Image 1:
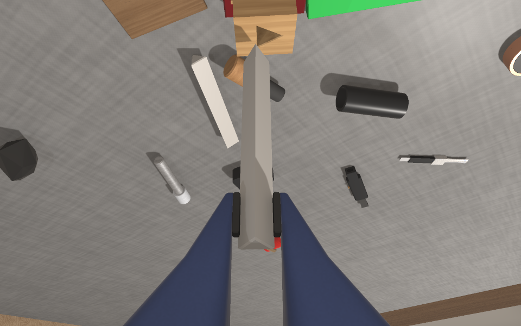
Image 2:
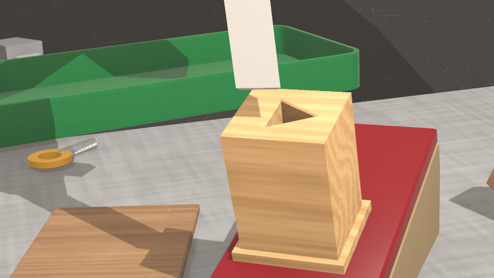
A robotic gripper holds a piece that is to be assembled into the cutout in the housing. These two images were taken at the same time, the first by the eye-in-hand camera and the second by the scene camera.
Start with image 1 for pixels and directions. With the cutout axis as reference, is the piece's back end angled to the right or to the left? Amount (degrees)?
left, 3°
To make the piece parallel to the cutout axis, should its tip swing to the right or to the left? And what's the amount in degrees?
left, 3°
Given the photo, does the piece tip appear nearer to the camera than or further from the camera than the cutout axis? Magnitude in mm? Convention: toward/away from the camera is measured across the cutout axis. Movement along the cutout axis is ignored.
further, 1.4 mm
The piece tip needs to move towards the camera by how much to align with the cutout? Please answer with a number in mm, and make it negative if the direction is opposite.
1.4
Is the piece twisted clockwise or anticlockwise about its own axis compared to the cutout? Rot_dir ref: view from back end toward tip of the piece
clockwise
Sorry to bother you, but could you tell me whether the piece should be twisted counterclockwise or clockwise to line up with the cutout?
Counterclockwise
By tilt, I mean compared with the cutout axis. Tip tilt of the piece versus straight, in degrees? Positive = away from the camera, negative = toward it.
+11°
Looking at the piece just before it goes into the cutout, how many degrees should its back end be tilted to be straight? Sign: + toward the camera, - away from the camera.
-11°
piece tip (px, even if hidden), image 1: [256, 55]
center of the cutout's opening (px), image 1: [265, 36]
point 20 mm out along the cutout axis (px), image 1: [268, 72]
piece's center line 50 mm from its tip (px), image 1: [256, 143]
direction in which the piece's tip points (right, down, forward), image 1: [0.00, -0.84, 0.54]
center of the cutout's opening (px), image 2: [286, 113]
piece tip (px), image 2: [262, 85]
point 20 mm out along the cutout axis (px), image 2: [277, 44]
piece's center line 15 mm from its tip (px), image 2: [255, 28]
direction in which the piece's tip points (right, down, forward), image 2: [0.13, 0.93, 0.33]
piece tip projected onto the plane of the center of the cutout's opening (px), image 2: [267, 116]
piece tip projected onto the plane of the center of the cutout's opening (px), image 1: [254, 39]
